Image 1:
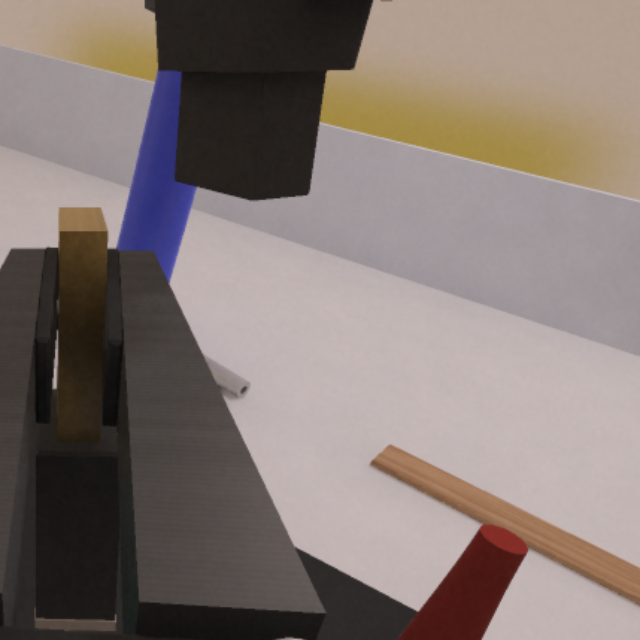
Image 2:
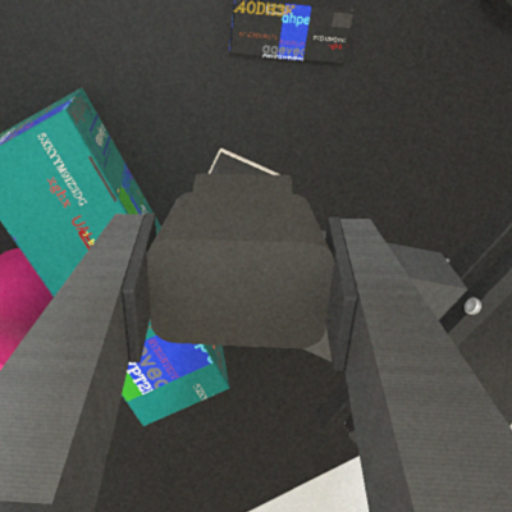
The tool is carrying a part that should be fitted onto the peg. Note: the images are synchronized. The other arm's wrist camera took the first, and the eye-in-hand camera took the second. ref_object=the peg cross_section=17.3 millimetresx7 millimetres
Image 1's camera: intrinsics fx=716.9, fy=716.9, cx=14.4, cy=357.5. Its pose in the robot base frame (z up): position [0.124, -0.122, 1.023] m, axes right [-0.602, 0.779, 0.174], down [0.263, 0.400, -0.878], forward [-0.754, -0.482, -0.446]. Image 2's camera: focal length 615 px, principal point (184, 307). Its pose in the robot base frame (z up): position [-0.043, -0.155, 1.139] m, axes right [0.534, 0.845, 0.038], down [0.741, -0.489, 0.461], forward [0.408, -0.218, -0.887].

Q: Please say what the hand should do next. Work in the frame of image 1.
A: Twist the part 24° clockwise, as seen from its back end. Move the part 24.4 mm to the left and 16.0 mm nearer to the camera. Then push it straight on.
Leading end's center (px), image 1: (237, 187)
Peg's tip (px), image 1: (81, 218)
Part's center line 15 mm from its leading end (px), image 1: (247, 92)
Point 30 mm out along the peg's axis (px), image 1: (86, 3)
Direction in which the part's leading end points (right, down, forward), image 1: [0.02, 0.92, 0.39]
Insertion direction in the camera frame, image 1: [0.01, 0.92, 0.39]
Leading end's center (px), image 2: (242, 196)
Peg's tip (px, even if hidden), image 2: (239, 293)
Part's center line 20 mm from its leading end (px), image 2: (240, 240)
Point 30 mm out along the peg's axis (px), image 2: (237, 369)
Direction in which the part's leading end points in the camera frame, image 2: [0.10, -0.59, 0.80]
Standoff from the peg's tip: 2.5 mm
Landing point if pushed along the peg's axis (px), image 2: (242, 192)
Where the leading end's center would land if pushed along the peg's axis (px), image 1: (236, 202)
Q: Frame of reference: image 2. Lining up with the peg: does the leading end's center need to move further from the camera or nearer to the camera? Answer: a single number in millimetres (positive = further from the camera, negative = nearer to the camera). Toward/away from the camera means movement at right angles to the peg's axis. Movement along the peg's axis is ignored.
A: 29.2
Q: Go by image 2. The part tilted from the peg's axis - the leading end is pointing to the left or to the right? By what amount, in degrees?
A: 0°
